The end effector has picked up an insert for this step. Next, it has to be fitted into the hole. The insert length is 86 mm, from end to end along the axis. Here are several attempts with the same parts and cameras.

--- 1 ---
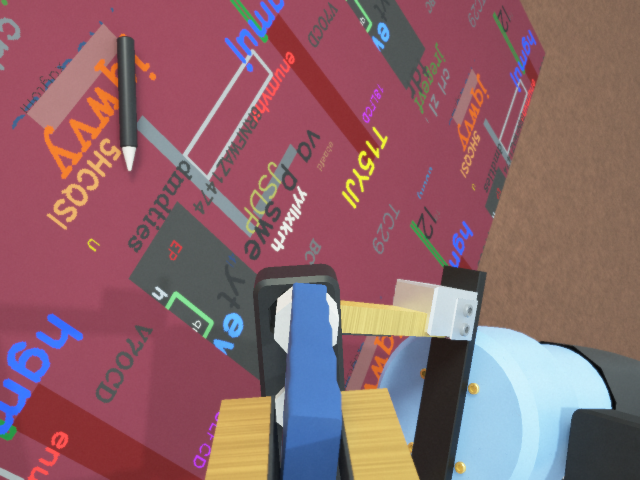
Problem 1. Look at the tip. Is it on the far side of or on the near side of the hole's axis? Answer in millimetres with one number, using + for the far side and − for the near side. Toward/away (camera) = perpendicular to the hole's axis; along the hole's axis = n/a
-4.3
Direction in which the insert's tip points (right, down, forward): [-0.02, -0.21, 0.98]
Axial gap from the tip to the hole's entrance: 6.9 mm

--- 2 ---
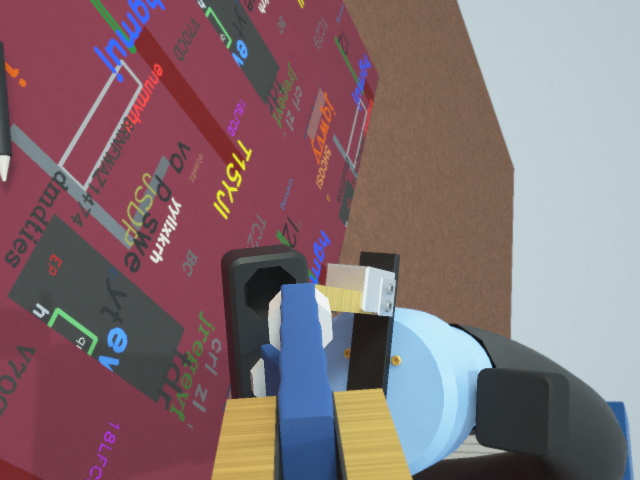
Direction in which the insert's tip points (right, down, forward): [-0.04, -0.21, 0.98]
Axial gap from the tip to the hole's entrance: 22.8 mm

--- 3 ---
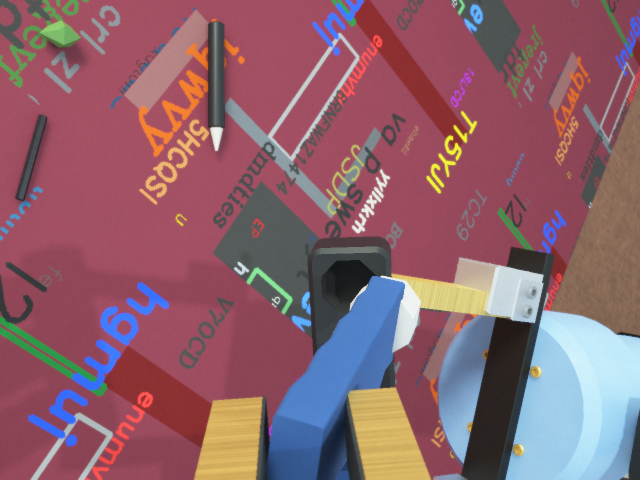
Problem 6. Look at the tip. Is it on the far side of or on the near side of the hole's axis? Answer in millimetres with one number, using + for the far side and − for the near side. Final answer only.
-1.6
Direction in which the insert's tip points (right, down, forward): [0.30, -0.24, 0.92]
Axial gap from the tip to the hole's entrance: 18.3 mm

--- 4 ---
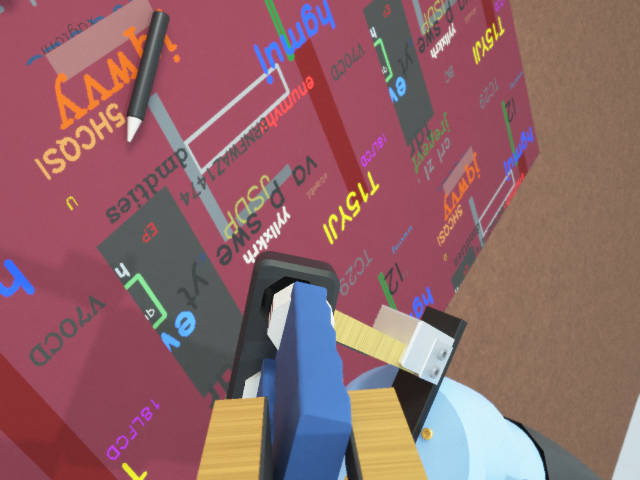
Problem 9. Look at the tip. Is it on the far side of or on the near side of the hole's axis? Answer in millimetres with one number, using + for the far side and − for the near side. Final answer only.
1.0
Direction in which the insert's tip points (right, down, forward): [-0.04, -0.21, 0.98]
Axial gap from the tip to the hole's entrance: 2.9 mm

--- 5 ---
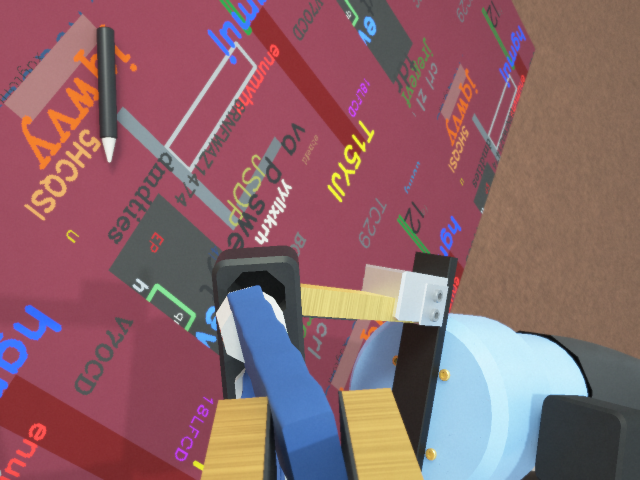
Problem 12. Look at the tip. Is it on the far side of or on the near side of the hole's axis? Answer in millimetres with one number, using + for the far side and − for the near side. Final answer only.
2.9
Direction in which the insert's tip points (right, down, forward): [-0.24, -0.20, 0.95]
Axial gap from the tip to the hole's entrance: 8.6 mm

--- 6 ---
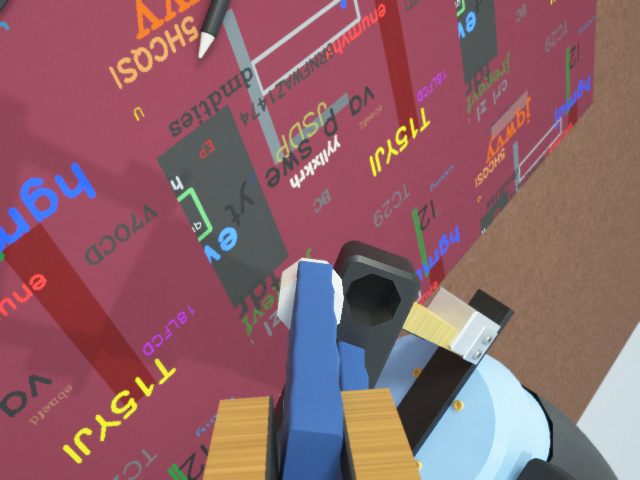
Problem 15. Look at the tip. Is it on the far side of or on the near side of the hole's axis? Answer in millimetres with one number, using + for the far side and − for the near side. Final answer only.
-14.5
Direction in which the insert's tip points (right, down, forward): [0.00, -0.32, 0.95]
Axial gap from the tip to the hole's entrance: 16.8 mm

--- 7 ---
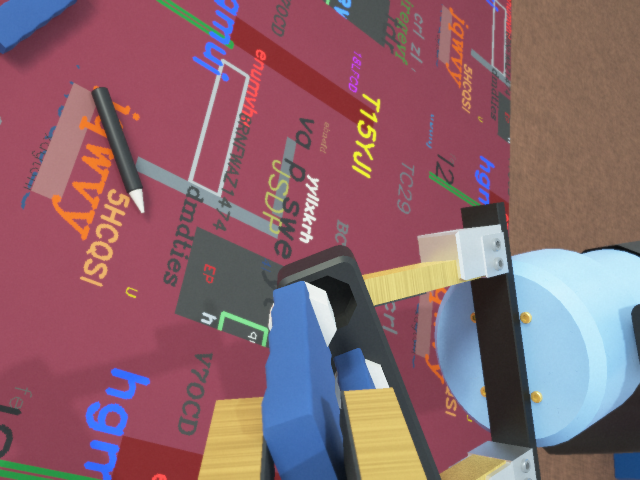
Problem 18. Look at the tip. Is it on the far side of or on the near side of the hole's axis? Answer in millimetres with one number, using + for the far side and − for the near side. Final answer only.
-2.7
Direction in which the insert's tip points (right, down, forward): [-0.03, -0.21, 0.98]
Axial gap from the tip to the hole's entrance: 9.6 mm

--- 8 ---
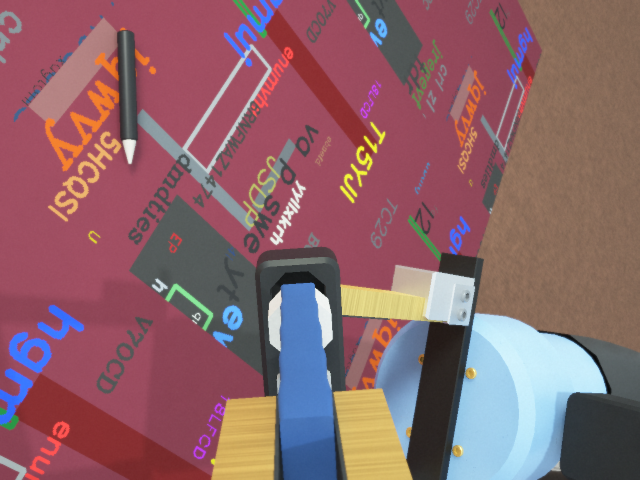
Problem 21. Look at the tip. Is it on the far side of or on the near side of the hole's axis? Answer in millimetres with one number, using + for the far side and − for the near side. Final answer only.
0.0
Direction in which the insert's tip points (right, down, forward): [-0.04, -0.21, 0.98]
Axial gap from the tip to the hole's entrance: 12.2 mm
